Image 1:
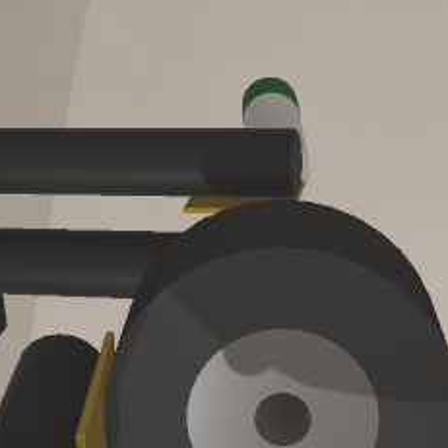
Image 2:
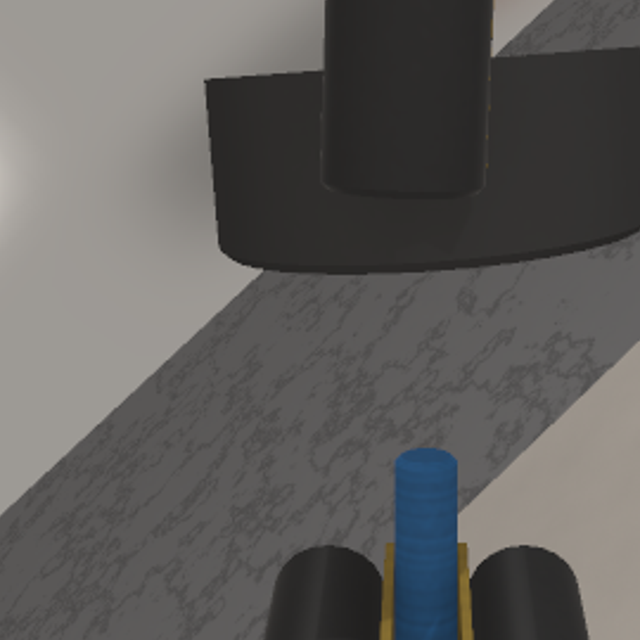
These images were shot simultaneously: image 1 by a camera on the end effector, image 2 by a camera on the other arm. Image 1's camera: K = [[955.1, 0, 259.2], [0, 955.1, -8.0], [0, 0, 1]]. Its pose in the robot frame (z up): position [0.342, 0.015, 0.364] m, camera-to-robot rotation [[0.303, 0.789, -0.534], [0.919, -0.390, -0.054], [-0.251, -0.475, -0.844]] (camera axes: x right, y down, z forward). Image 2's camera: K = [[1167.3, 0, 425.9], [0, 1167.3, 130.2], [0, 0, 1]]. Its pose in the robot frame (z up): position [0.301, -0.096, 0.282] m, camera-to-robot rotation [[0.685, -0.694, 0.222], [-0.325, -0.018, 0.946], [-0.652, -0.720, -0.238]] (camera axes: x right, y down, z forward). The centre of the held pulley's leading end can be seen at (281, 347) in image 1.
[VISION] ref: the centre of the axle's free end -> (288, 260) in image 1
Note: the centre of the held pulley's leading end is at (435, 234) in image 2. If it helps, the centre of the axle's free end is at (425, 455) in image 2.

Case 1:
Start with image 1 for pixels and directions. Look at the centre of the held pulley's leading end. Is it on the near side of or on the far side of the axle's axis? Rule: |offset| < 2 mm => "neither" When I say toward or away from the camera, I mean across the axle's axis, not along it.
neither
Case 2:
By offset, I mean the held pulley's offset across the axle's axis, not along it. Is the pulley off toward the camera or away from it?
away
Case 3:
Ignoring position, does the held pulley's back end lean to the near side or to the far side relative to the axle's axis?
Near side
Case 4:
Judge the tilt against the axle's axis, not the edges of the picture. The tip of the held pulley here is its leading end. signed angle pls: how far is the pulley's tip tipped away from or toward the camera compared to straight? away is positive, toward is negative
+4°
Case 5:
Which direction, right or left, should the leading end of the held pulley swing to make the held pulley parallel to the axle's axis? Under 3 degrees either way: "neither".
neither
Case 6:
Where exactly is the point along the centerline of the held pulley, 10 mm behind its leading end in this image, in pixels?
(282, 395)
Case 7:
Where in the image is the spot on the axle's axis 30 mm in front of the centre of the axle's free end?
(304, 397)
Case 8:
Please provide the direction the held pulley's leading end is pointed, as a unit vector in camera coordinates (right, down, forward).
[0.02, -0.13, 0.99]
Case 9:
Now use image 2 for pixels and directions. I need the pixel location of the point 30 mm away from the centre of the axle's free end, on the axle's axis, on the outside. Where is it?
(424, 105)
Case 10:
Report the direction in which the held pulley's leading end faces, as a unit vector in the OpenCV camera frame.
[0.08, 1.00, 0.06]
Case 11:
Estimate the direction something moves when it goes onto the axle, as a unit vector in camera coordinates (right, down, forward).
[0.00, 1.00, 0.02]
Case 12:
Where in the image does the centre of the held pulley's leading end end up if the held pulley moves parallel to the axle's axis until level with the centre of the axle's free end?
(436, 461)
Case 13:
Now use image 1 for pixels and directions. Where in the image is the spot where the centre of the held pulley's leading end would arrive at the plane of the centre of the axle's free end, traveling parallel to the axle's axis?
(274, 267)
